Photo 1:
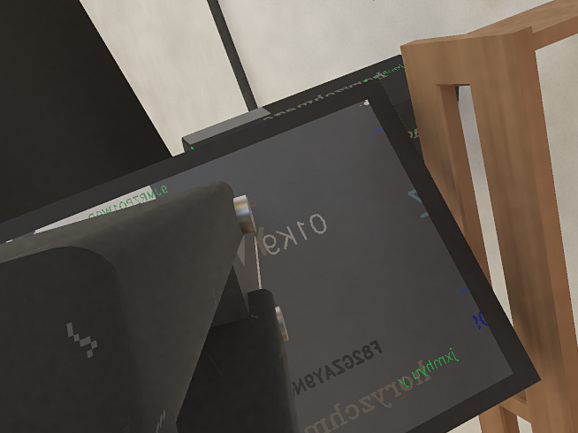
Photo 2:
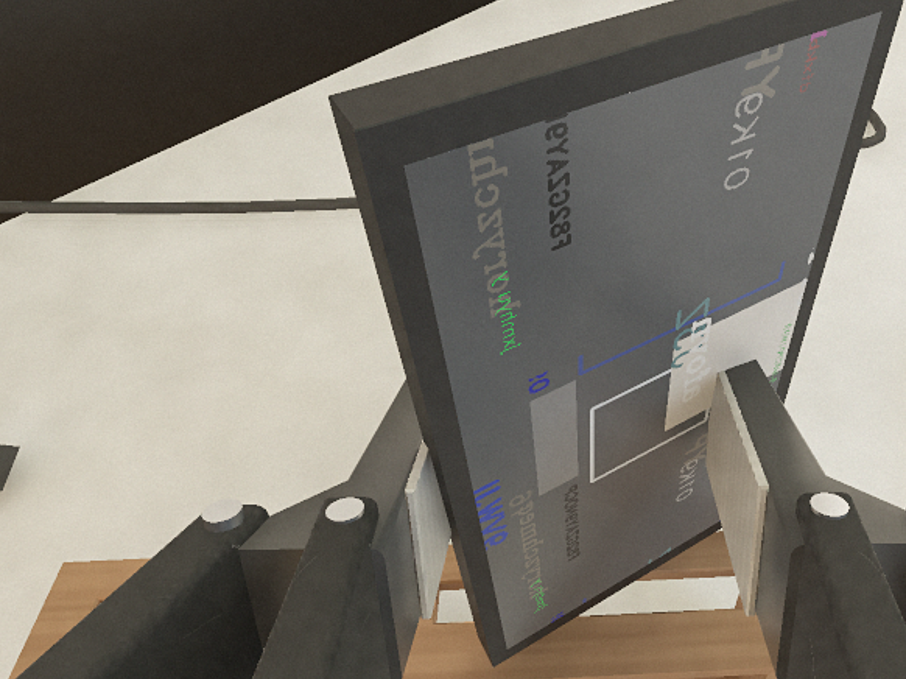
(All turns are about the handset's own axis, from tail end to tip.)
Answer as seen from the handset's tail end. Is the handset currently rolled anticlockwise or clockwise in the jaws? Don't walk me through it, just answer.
Anticlockwise
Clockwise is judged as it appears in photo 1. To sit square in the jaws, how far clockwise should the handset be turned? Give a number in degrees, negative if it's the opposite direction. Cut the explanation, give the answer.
+31.1
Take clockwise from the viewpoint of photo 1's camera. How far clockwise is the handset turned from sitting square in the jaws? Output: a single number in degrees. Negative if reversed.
-31.1
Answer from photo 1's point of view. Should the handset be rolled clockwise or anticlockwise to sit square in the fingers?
Clockwise
